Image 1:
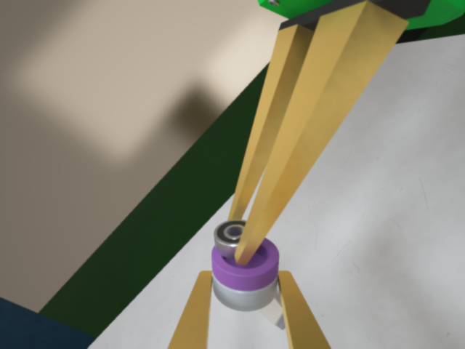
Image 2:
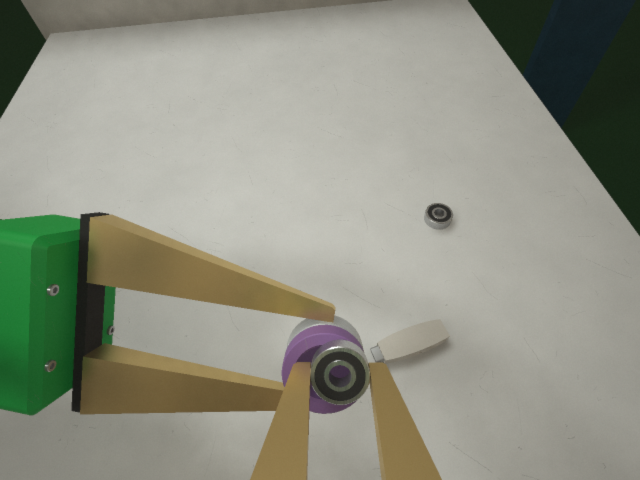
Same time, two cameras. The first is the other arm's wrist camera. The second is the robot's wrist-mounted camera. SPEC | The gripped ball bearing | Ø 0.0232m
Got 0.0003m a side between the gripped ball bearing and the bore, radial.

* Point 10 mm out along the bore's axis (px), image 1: (245, 235)
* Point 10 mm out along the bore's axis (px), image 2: (325, 387)
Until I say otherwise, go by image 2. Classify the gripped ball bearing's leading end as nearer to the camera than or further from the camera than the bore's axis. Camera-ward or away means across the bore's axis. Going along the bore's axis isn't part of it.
Nearer
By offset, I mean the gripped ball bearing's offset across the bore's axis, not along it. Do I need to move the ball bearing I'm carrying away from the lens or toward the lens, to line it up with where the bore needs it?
I need to move it away from the lens.
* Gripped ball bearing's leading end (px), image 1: (236, 243)
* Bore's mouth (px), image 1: (245, 251)
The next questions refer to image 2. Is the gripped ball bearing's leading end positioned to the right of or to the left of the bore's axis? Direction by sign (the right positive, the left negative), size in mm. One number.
6.2
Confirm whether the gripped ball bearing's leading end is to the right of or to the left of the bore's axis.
Right
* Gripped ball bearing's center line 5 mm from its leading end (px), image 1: (235, 236)
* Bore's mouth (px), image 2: (324, 374)
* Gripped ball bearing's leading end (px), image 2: (339, 367)
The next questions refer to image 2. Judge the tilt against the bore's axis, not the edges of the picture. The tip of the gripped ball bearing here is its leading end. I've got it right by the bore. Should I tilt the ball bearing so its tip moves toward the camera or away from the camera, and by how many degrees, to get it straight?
Tip toward the camera, 4°
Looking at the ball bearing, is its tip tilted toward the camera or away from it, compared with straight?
away
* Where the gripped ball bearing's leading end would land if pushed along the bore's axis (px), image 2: (339, 365)
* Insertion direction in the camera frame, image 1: [0.01, 0.93, 0.38]
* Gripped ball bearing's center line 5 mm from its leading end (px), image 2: (339, 372)
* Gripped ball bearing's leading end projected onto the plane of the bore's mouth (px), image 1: (236, 245)
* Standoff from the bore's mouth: 1.3 mm
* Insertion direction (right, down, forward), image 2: [0.01, -0.15, 0.99]
